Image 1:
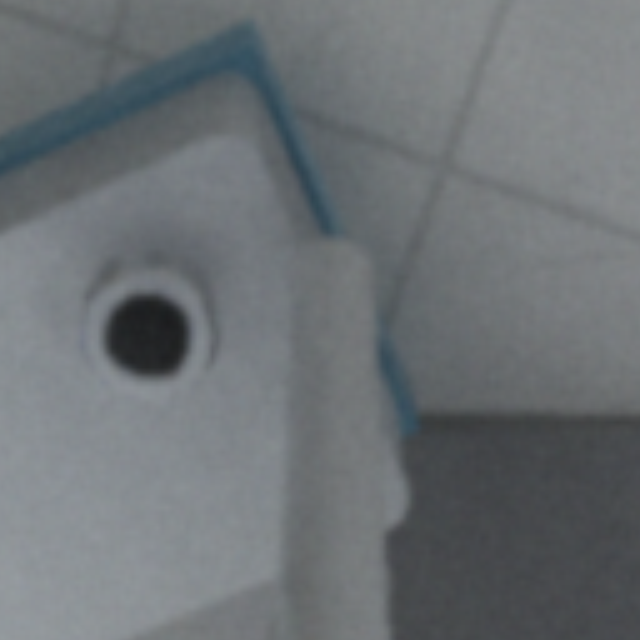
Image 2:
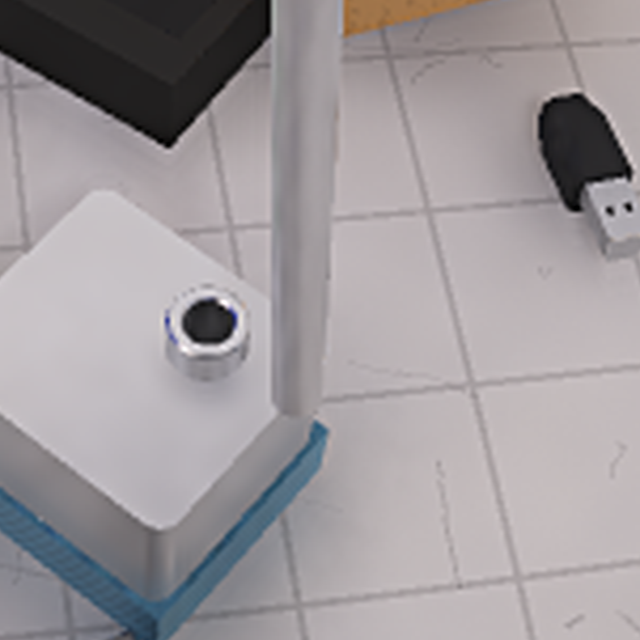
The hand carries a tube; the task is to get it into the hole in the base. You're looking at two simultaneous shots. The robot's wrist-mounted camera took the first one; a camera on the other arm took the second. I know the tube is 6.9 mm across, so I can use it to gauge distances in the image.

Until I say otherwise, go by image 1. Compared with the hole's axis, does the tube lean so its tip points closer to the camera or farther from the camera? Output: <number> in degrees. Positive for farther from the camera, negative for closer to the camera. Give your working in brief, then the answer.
Tip at (332, 278)
50 mm back along its center line: (332, 554)
If it were straight, that would be at (353, 499)
The difference has a component of 56.8 px farther from the camera
At about 14.54 px/mm, that's 56.8 / 14.54 = 3.9 mm
Its tail end leans asin(3.9 / 50) = 4° that way, so its tip points closer to the camera
So: -4
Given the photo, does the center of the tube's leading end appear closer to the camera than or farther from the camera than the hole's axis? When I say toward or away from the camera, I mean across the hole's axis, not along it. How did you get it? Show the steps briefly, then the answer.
Image 1: tip at (332, 278), hole at (148, 338)
Image 2: tip at (296, 395), hole at (208, 320)
Let g be the gap along the axis, d the offset away from image 1's camera, and s the offset to the right in image 1
s ≈ 15.3 mm
In image 1 it looks -7.2 mm out along the axis: 0.3 g + 0.95 d - 0.12 s = -7.2
In image 2 it looks -8.6 mm out along the axis: 0.52 g - 0.42 d - 0.74 s = -8.6
Solving: g = 0.5 mm, d = -5.8 mm
So: Closer
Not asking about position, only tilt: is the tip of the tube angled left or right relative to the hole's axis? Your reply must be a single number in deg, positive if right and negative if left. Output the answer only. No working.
1
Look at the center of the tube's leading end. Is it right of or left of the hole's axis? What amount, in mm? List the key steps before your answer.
Tip at (332, 278), hole at (148, 338)
Gap along the axis ≈ 0.4 mm
Pushed straight in, it lands at (332, 276)
Its miss has a component of 182.3 px right
Scale that way ≈ 11.95 px/mm
Offset = 182.3 / 11.95 = 15.3 mm
So: 15.3 mm right
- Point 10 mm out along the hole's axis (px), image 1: (143, 376)
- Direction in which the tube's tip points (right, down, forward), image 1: [0.00, -0.59, 0.81]
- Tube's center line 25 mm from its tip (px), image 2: (300, 296)
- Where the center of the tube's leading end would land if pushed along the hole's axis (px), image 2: (296, 396)
